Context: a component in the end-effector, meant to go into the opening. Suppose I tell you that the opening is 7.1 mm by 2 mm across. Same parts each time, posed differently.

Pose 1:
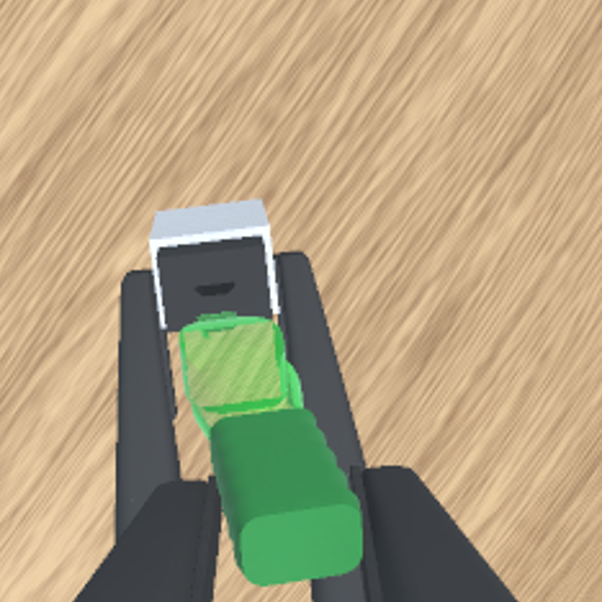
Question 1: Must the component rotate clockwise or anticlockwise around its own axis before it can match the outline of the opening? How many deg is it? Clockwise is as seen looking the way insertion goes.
Anticlockwise, 1.6°
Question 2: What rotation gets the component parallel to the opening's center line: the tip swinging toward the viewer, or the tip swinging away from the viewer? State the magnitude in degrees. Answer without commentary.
Toward, 0.1°
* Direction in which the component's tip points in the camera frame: [-0.08, -0.17, 0.98]

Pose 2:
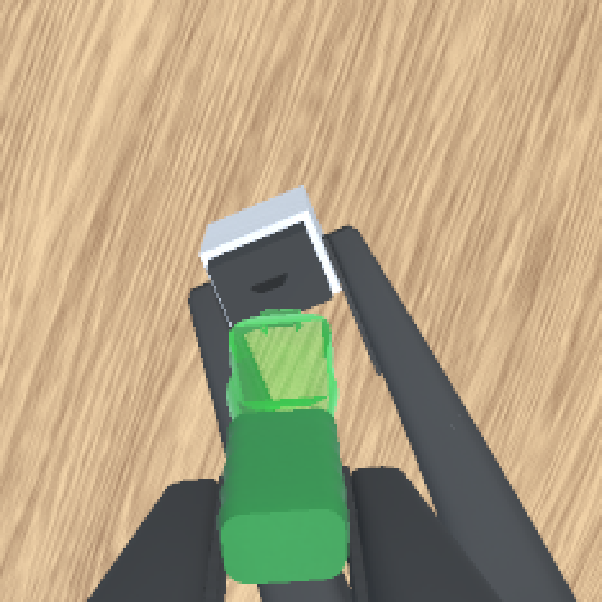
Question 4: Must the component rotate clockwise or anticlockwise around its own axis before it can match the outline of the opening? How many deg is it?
Anticlockwise, 18.0°
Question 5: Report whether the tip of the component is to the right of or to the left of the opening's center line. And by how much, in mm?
Right, 2 mm
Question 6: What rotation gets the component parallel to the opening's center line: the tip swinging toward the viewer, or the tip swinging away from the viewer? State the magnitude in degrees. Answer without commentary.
0.0°
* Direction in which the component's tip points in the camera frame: [0.08, -0.18, 0.98]

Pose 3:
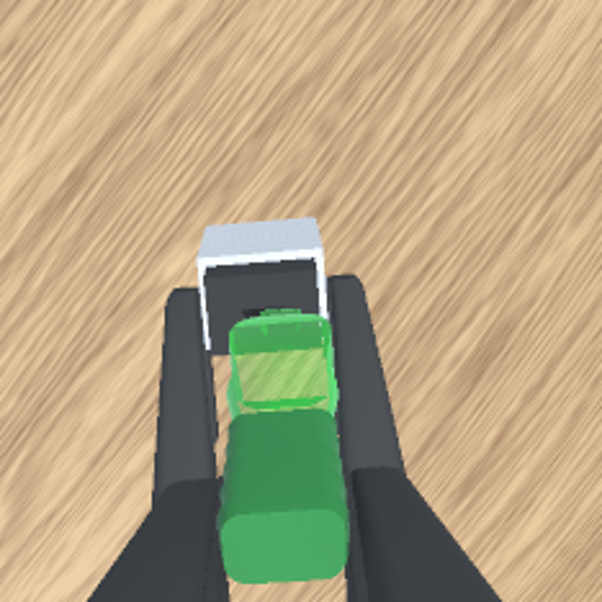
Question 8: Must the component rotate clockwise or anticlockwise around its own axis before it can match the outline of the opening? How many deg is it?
0.0°
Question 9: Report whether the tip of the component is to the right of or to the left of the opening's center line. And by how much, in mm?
Right, 3 mm
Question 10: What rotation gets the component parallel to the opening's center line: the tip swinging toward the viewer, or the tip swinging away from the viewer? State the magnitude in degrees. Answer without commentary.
0.0°
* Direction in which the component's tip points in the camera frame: [0.08, -0.18, 0.98]

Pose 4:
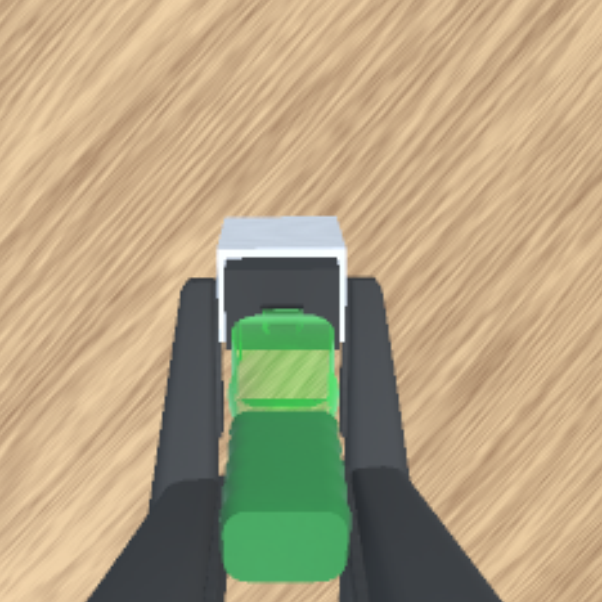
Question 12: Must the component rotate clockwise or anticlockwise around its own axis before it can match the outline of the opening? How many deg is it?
0.0°
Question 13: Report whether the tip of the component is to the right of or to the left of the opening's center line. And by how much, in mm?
0 mm
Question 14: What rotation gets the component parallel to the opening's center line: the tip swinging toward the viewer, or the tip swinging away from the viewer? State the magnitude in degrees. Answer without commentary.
0.0°
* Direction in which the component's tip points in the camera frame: [0.08, -0.18, 0.98]

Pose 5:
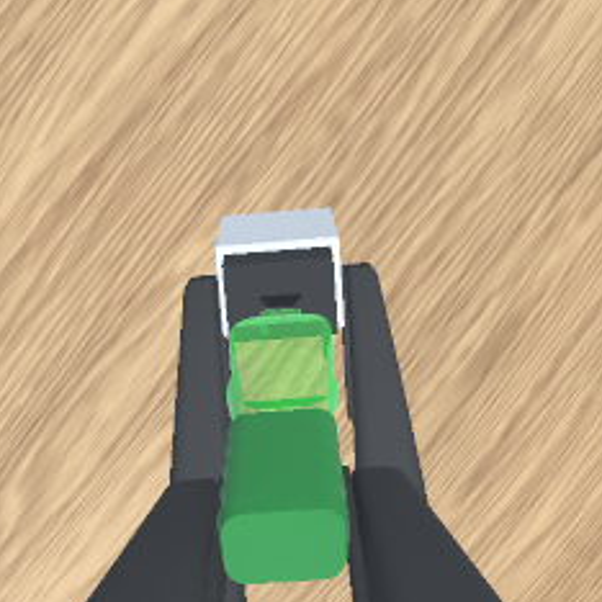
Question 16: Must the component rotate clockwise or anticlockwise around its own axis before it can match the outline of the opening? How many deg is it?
0.0°
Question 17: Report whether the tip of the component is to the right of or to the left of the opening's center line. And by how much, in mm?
0 mm
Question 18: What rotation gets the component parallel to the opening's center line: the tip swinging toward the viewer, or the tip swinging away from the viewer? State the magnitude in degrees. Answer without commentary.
0.0°
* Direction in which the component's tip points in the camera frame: [0.08, -0.18, 0.98]

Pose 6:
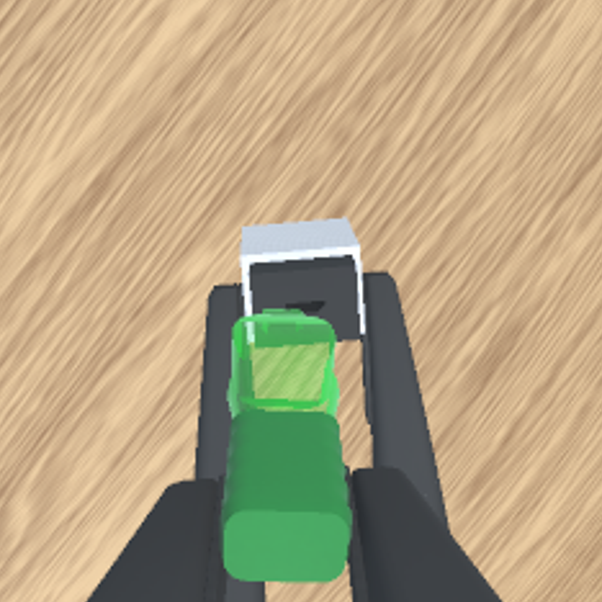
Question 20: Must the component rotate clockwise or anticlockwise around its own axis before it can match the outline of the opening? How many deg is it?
Anticlockwise, 6.7°
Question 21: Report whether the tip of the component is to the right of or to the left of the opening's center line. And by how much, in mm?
Left, 4 mm
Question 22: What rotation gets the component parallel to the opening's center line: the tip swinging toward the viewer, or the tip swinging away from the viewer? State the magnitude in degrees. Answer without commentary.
Away, 0.6°
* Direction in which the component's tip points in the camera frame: [0.08, -0.18, 0.98]

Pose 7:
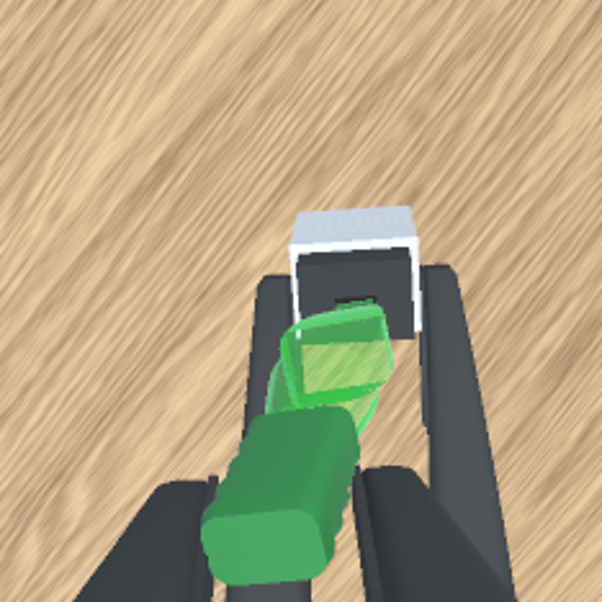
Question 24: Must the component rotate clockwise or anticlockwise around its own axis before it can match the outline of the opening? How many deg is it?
Clockwise, 8.9°
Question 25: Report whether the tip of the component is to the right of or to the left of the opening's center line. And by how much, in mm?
0 mm
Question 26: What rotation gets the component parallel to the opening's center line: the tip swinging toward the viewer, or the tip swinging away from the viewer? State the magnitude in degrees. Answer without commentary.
Away, 0.7°
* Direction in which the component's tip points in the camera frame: [0.27, -0.20, 0.94]
